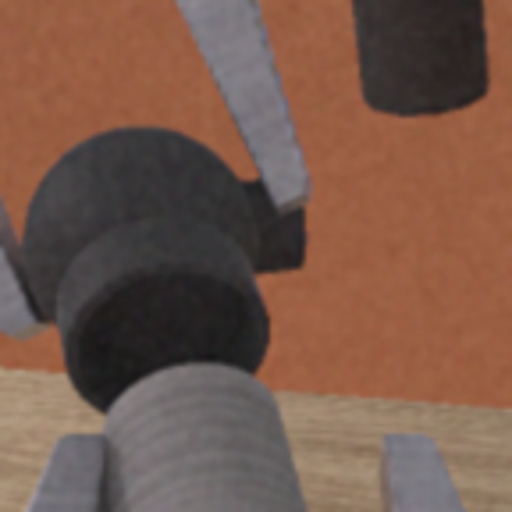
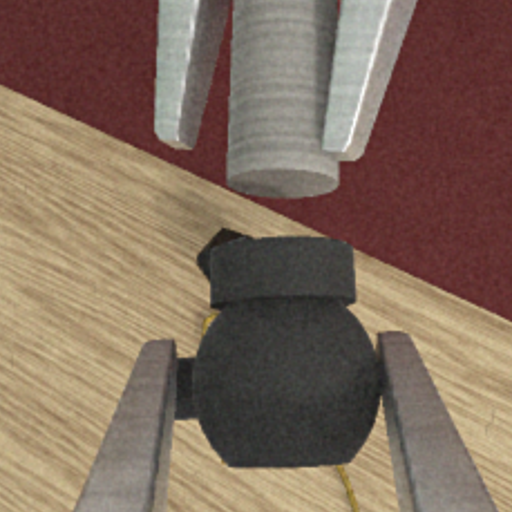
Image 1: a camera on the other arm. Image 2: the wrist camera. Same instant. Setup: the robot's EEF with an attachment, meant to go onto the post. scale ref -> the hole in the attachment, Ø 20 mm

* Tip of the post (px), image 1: (191, 433)
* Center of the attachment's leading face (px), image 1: (169, 347)
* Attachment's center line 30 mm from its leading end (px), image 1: (129, 199)
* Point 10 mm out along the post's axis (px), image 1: (179, 368)
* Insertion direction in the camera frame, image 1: [0.17, 0.54, -0.83]
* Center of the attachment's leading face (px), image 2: (281, 250)
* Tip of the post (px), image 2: (282, 184)
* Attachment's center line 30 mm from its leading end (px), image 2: (289, 453)
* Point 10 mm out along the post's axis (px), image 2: (281, 244)
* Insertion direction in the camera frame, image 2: [0.02, -0.94, 0.33]
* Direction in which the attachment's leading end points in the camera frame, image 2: [-0.03, -0.95, 0.33]
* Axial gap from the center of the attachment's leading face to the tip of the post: 11 mm
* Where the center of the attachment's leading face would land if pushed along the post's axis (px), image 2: (282, 180)
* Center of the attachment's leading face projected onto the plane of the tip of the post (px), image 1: (182, 420)

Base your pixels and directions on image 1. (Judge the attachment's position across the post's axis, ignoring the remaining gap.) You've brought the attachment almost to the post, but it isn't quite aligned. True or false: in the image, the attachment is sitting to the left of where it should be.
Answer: True

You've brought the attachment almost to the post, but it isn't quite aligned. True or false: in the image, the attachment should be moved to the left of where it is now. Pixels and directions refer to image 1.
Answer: False

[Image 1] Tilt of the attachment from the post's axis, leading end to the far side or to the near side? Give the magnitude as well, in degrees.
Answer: Near side, 1 degree

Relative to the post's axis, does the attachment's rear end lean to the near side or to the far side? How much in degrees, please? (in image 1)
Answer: Far side, 1 degree

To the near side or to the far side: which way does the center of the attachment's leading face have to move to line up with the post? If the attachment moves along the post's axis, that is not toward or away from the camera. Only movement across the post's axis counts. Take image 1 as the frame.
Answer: Far side

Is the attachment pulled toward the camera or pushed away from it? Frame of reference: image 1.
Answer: pulled

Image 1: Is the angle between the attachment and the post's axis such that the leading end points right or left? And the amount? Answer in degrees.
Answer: Right, 3 degrees

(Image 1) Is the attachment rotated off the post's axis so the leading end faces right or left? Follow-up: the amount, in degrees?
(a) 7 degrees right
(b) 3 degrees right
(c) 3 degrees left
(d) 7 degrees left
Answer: b

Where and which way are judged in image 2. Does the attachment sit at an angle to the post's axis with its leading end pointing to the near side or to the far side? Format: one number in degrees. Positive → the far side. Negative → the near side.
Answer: 0

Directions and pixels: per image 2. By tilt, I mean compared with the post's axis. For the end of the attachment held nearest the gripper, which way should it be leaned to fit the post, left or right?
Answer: left

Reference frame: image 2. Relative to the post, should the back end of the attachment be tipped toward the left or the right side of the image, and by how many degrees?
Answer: Toward the left side, 3 degrees
